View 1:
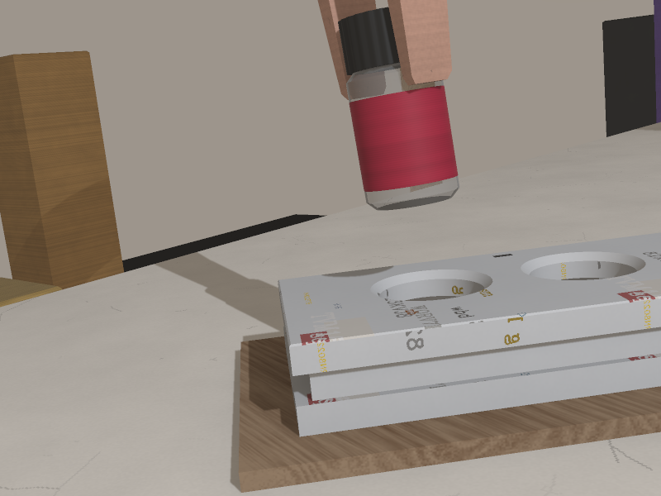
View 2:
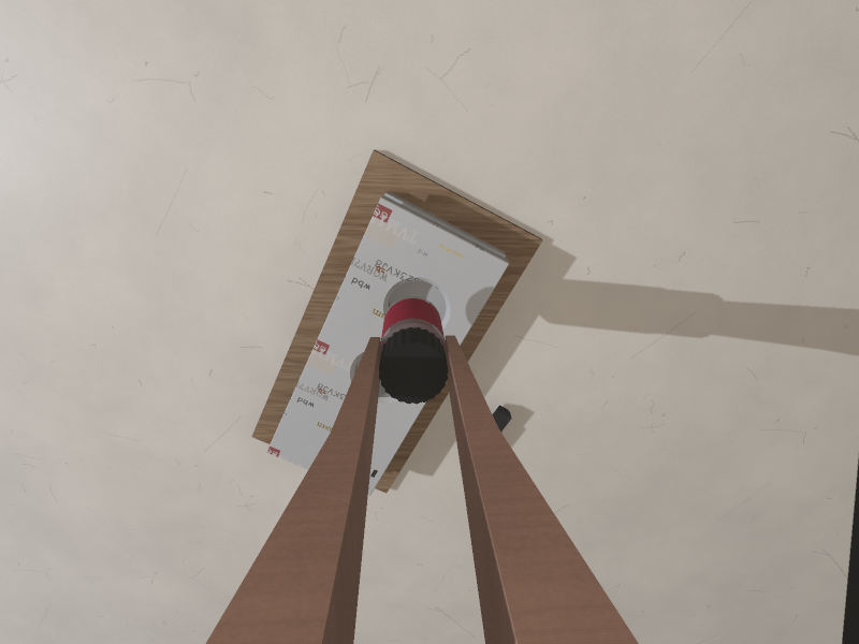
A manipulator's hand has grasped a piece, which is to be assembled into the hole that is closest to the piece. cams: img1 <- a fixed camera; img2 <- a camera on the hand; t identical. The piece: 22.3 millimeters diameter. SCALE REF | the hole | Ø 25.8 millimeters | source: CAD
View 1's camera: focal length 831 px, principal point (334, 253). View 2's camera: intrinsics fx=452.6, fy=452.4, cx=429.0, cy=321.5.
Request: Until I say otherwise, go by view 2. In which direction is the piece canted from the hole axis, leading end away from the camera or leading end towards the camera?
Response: Away
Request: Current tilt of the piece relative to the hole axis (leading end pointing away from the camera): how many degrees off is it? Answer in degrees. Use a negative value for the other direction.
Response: 3
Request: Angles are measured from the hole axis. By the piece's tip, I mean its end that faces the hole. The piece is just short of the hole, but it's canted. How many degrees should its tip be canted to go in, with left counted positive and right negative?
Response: -5°
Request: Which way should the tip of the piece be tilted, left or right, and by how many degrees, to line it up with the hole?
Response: Right, 5 degrees
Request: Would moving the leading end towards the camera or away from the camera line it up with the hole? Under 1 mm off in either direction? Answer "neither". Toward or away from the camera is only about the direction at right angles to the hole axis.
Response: Away
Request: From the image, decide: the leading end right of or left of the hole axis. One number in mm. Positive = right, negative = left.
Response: -0.8
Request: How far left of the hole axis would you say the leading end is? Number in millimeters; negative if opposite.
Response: 0.8
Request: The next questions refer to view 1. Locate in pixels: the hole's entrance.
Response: (430, 284)
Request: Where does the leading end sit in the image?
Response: (414, 202)
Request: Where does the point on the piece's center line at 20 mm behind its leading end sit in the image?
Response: (400, 118)
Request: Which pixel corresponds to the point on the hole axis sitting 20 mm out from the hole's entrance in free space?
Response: (424, 203)
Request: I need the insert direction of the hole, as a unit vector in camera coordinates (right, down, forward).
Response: [0.10, 0.97, 0.20]
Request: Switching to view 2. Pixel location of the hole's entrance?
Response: (416, 309)
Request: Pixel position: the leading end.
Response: (412, 321)
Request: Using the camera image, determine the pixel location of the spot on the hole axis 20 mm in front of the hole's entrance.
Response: (413, 328)
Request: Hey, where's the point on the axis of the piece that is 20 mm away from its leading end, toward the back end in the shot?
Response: (412, 341)
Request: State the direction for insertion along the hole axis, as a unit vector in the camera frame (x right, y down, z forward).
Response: [0.05, -0.39, 0.92]
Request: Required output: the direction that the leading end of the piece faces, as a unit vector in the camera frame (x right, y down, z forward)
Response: [-0.04, -0.37, 0.93]
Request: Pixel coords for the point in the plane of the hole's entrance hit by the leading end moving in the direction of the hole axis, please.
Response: (416, 302)
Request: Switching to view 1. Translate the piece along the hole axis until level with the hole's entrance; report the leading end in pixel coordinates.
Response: (421, 287)
